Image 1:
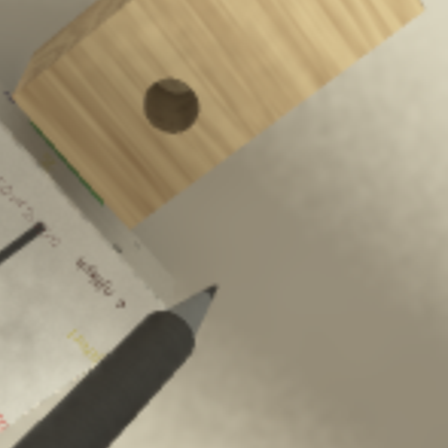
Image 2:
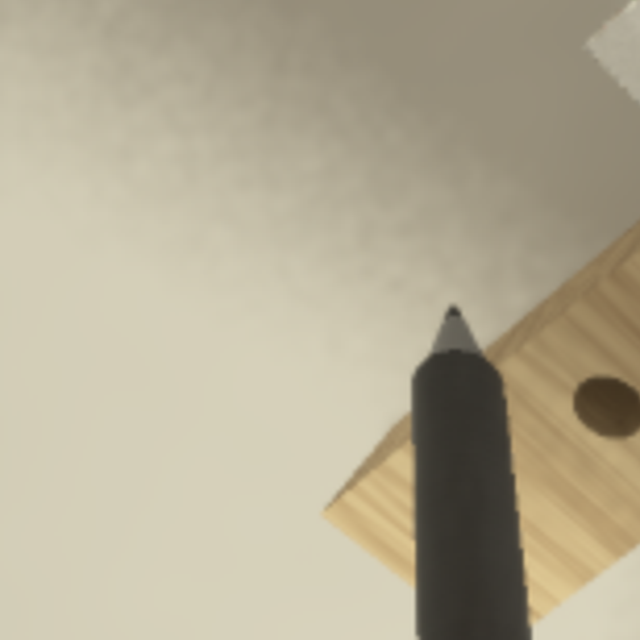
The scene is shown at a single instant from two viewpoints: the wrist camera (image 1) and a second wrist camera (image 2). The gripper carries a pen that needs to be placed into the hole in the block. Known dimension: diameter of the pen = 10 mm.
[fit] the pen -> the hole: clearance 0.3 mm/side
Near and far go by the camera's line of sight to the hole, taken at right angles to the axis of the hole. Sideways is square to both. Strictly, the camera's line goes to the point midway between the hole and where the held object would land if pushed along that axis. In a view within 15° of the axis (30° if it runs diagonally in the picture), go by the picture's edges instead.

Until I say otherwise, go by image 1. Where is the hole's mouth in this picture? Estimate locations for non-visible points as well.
(171, 106)
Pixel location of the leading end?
(215, 287)
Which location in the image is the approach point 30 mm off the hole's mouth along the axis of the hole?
(162, 163)
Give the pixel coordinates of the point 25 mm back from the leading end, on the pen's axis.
(162, 343)
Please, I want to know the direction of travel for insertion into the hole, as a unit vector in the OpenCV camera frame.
[-0.07, -0.57, 0.82]
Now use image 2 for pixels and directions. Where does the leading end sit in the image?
(453, 308)
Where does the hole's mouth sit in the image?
(609, 407)
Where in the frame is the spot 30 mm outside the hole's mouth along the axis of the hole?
(547, 509)
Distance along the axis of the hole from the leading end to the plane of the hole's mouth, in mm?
23.3 mm
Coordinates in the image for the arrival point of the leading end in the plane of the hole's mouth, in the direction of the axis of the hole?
(512, 240)
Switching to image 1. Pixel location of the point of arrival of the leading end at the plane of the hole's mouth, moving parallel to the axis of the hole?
(217, 236)
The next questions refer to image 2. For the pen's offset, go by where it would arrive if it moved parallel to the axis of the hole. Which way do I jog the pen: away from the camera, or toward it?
away
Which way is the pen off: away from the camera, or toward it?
toward
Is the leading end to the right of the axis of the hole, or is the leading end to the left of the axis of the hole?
left
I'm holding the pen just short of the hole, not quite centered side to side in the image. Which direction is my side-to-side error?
Leftward.
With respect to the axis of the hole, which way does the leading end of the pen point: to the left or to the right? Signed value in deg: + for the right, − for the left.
-16
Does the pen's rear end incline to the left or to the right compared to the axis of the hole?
right
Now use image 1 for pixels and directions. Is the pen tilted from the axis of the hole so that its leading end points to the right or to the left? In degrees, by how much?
right, 20°
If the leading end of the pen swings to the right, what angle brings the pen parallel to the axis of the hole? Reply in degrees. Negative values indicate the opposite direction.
-20
